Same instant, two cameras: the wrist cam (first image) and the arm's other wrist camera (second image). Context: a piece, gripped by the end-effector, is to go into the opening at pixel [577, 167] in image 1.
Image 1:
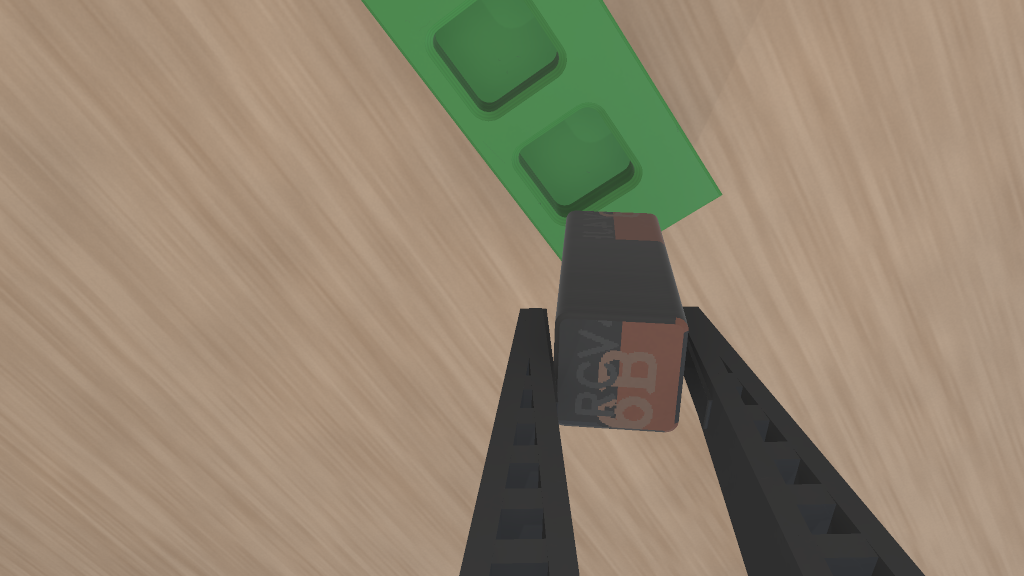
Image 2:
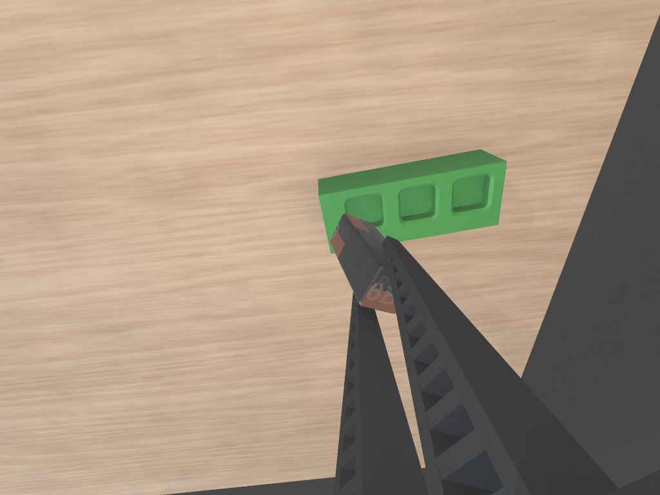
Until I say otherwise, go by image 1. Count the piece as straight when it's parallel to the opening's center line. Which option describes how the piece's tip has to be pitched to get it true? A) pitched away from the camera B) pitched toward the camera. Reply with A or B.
B
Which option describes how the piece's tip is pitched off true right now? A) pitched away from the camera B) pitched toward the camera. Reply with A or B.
A
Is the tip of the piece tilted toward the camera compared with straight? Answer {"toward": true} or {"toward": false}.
{"toward": false}
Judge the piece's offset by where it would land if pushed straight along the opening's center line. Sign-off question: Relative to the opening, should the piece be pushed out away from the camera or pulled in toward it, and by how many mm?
In toward the camera, 13 mm
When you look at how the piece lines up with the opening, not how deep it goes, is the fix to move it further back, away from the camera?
No
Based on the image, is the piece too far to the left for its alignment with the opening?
No
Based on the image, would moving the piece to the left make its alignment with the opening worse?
No
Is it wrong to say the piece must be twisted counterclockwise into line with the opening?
No
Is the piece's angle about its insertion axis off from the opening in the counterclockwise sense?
No.
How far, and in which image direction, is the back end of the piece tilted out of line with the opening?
4° to the left
